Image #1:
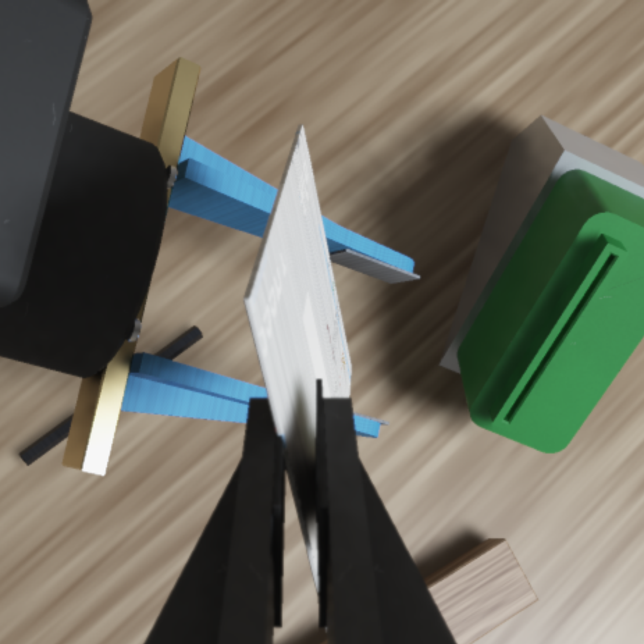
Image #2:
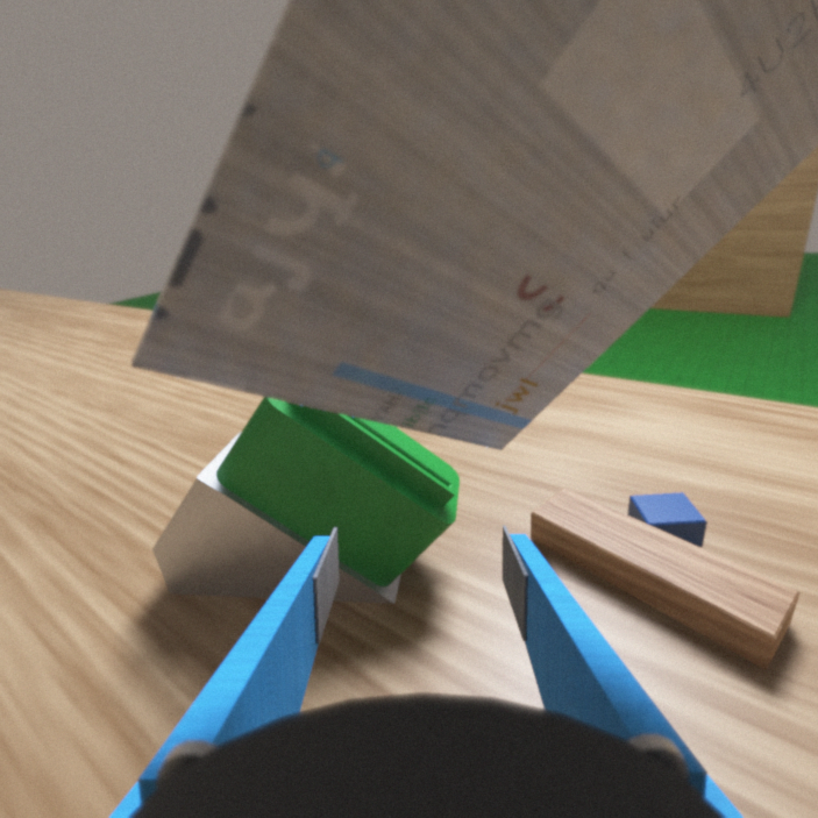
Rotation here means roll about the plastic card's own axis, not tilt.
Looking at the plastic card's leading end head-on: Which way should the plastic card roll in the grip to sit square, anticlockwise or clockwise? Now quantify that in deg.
Anticlockwise, 12°

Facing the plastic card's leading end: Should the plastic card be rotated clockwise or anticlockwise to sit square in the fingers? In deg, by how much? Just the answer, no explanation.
Anticlockwise, 12°

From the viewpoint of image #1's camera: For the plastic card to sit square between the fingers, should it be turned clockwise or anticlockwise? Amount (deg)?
Clockwise, 12°

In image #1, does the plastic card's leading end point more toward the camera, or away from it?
Away

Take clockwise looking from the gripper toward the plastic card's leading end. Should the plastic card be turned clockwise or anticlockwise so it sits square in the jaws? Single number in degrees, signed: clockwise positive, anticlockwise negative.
+12
